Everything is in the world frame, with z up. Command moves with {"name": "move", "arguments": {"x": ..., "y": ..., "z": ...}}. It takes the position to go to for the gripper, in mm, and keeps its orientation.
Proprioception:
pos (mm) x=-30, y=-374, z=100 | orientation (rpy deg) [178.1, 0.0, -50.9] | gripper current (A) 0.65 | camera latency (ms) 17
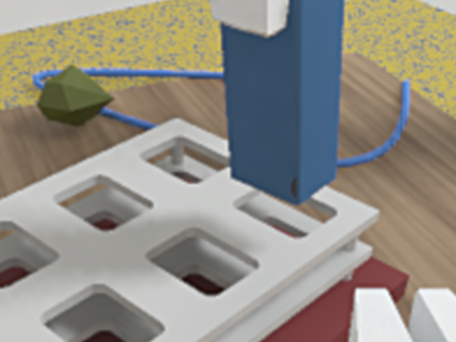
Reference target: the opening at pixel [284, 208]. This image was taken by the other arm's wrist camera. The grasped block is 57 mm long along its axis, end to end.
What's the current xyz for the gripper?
x=-30, y=-374, z=100
